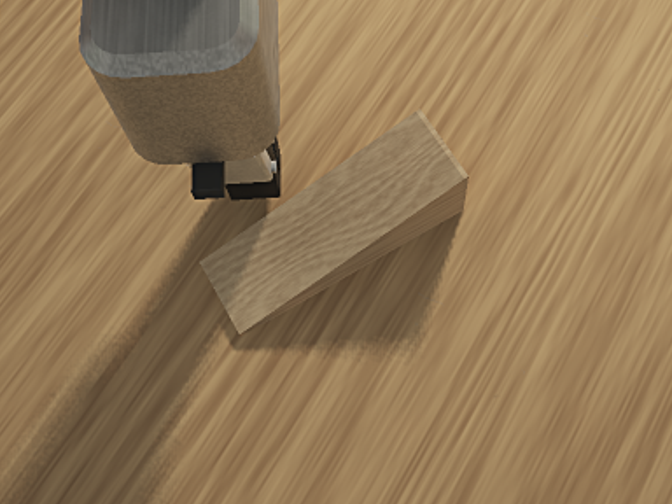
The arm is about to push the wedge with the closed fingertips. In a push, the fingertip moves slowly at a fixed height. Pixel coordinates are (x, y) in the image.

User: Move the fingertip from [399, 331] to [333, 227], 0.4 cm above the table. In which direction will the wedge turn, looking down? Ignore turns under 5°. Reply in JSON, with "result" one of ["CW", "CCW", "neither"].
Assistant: {"result": "CW"}
